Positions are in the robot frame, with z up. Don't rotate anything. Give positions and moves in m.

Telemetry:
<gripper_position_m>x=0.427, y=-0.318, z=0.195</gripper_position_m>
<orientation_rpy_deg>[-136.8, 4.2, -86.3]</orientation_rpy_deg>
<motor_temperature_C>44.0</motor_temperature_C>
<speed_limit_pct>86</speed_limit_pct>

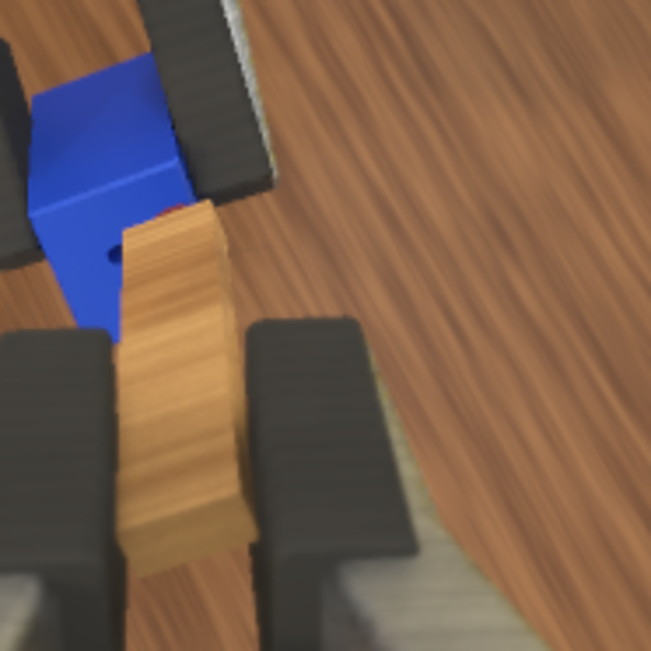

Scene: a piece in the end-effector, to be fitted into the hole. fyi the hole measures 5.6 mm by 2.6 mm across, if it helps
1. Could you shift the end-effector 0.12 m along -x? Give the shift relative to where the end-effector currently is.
x=-0.120, y=0.000, z=0.000
